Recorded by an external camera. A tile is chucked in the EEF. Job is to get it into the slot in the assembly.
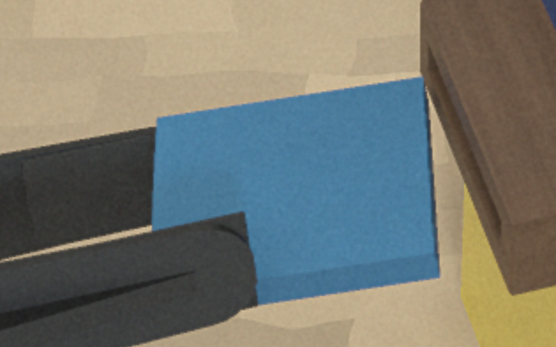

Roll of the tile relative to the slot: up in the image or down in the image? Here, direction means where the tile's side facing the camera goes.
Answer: Up
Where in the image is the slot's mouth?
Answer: [463, 143]
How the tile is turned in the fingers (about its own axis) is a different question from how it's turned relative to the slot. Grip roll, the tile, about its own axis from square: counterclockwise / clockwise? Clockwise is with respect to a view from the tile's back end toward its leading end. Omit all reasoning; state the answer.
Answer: Clockwise
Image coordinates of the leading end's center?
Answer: [431, 173]
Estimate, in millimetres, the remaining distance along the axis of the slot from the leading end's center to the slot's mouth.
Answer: 4.5 mm
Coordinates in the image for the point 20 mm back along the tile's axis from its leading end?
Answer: [289, 195]
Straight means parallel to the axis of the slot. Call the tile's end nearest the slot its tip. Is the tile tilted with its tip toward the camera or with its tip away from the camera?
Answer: It's tilted 16° with its tip toward the camera.
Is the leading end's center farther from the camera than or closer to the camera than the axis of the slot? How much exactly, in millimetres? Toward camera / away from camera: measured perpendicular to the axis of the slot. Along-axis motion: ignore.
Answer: 3.7 mm farther
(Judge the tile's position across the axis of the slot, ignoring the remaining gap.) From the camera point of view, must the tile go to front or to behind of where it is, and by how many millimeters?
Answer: To front, 3.7 mm
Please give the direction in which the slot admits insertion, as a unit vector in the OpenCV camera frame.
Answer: [0.95, -0.18, 0.25]
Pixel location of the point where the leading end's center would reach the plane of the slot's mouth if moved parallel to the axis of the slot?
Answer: [462, 167]
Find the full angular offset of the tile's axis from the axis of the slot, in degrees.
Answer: 17
